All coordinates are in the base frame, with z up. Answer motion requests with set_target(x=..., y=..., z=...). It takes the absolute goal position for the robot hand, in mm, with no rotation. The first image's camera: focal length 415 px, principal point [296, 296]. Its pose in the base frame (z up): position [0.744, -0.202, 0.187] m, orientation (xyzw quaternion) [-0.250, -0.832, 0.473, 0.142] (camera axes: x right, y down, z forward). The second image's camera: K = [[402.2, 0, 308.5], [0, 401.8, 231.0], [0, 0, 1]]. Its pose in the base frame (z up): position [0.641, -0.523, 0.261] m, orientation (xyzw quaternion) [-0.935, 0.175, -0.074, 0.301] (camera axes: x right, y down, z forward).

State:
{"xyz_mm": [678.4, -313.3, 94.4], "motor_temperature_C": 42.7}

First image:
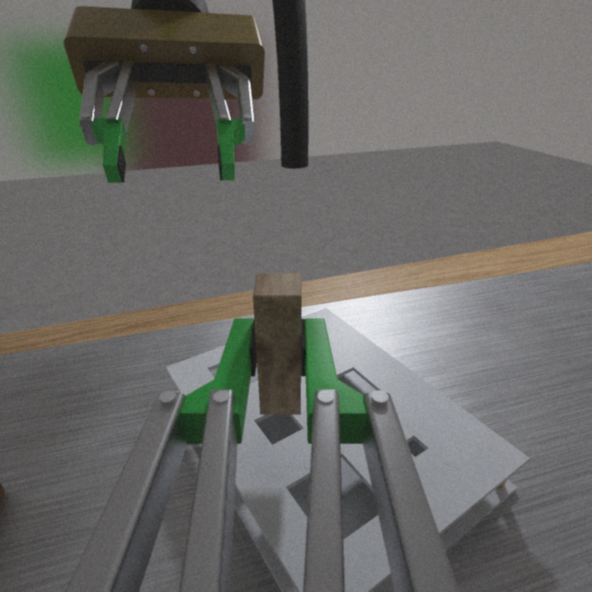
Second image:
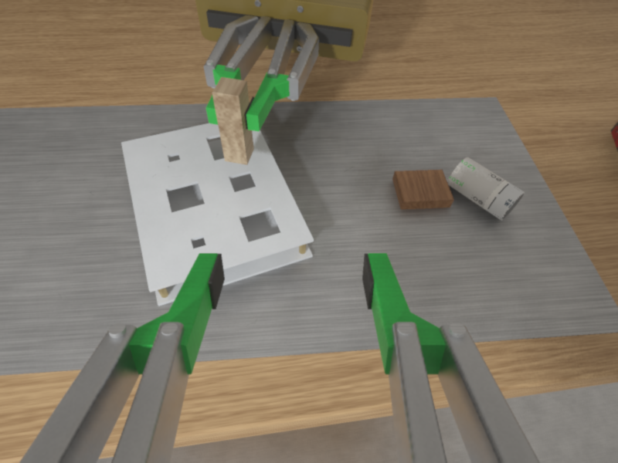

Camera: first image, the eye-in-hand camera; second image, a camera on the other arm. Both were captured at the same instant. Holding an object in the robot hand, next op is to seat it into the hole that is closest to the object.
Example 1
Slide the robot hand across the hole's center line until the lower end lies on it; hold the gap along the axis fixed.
set_target(x=676.7, y=-319.0, z=94.4)

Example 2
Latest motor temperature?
42.7 C
